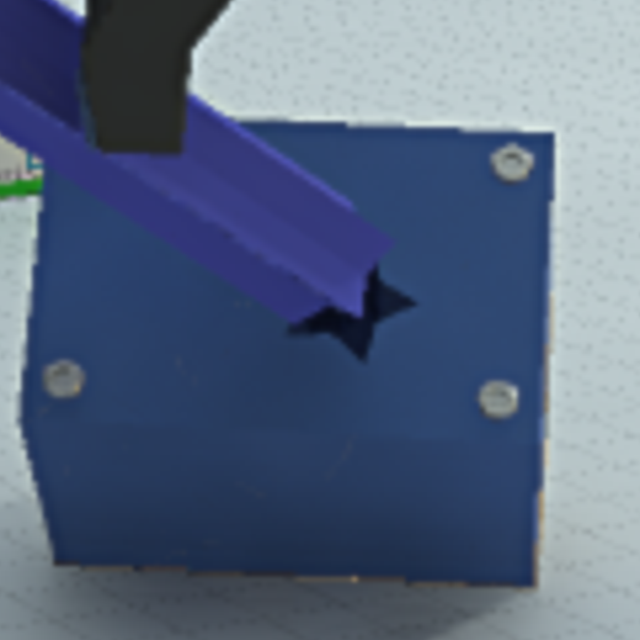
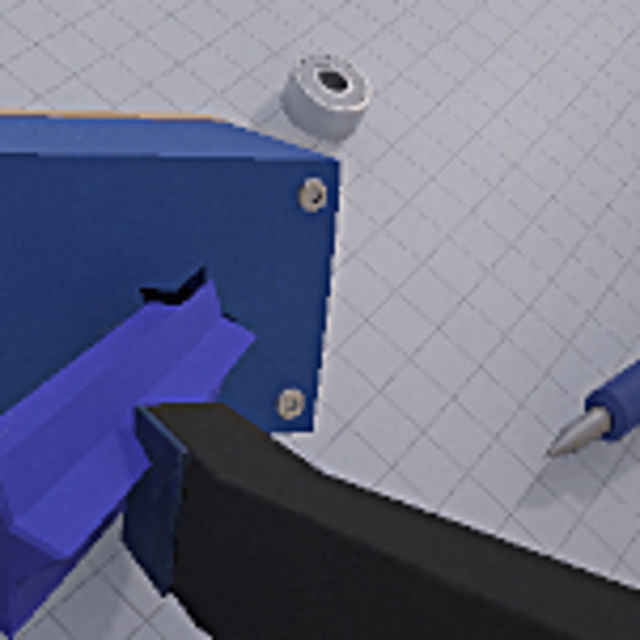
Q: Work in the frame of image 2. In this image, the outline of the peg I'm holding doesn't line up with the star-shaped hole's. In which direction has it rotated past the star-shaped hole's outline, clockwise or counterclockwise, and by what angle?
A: Counterclockwise, 9.7°.
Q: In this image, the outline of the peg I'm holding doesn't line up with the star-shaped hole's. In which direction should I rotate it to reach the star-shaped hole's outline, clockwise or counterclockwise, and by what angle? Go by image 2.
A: Clockwise, 9.7°.
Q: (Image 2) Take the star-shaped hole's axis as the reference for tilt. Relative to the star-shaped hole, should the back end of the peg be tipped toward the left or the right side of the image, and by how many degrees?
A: Toward the right side, 34.5 degrees
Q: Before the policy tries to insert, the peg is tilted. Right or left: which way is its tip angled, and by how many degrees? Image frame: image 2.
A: Right, 34.5 degrees
